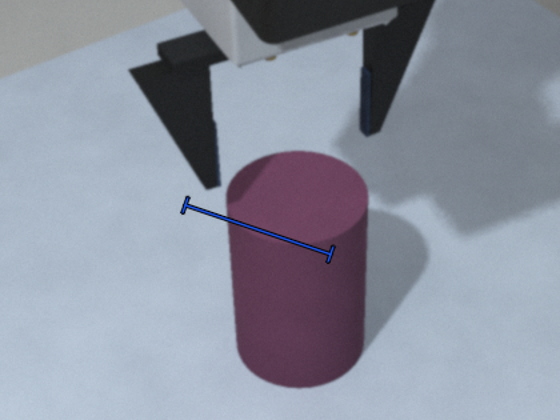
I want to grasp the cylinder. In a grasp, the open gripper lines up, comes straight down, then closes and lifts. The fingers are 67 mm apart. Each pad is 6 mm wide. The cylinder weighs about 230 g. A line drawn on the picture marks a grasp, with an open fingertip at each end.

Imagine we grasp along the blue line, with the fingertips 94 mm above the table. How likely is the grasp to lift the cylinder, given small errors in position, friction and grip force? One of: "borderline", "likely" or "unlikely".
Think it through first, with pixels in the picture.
Open fingertips: [185, 205] and [330, 254]
Way in: clear.
Between the pads: nothing. They close 4 mm short of it.
Answer: unlikely
